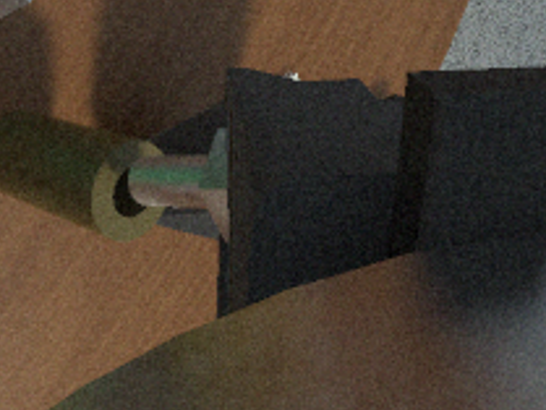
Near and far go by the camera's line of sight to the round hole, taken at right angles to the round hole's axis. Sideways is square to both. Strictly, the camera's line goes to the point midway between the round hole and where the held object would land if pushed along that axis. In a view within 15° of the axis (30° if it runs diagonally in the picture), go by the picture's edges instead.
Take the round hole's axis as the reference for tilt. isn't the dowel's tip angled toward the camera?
no
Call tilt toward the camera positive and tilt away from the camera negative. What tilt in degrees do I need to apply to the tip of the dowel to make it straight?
+8°
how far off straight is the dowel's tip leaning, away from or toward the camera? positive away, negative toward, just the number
+8°
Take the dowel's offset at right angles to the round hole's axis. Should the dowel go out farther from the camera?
Yes
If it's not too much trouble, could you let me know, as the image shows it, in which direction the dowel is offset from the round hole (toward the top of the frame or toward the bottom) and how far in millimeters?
Toward the top of the frame, 3.6 mm
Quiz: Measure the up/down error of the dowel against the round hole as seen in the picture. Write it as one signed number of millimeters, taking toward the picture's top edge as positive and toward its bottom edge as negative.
+3.6 mm
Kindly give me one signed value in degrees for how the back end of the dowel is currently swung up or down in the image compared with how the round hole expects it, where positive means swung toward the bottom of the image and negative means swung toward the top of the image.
-10°
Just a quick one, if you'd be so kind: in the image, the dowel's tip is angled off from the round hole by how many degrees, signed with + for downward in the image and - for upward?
+10°
